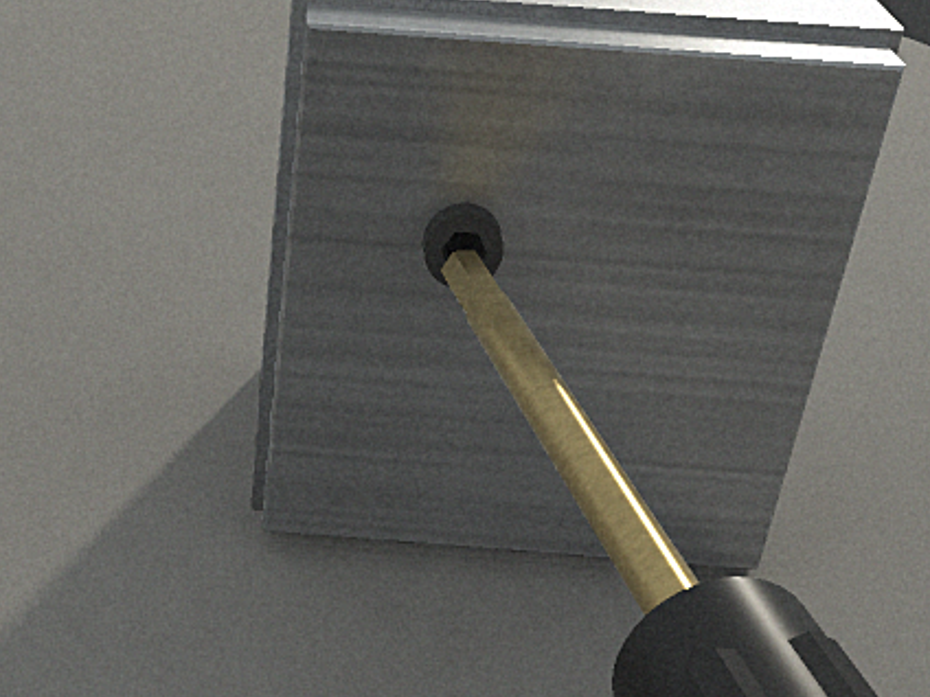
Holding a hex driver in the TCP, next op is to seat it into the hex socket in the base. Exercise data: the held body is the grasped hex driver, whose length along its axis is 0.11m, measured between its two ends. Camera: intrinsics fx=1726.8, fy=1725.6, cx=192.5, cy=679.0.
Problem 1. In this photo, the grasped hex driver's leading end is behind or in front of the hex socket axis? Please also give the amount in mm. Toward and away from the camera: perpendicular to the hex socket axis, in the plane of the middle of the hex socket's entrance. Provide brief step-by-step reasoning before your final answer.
Tip at [461, 268], hex socket at [463, 251]
Gap along the axis ≈ 1.9 mm
Pushed straight in, it lands at [460, 260]
Its miss has a component of 7.9 px away from the viewer
Scale that way ≈ 9.85 px/mm
Offset = 7.9 / 9.85 = 0.8 mm
=> Behind, 0.8 mm
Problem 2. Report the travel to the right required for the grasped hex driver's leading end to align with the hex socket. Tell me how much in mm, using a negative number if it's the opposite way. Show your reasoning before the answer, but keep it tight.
Tip at [461, 268], hex socket at [463, 251]
Gap along the axis ≈ 1.9 mm
Pushed straight in, it lands at [460, 260]
Its miss has a component of 4.8 px to the left
Scale that way ≈ 10.66 px/mm
Offset = 4.8 / 10.66 = 0.5 mm
=> 0.5
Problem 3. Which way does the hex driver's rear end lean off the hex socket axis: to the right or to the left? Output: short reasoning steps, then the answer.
Tip at [461, 268]
50 mm back along its center line: [631, 536]
If it were straight, that would be at [505, 545]
The difference has a component of 126.9 px to the right
At about 14.34 px/mm, that's 126.9 / 14.34 = 8.8 mm
Its rear end leans asin(8.8 / 50) = 10° that way, so its tip points to the left
=> Right
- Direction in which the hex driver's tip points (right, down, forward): [-0.12, -0.58, 0.81]
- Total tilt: 10 deg
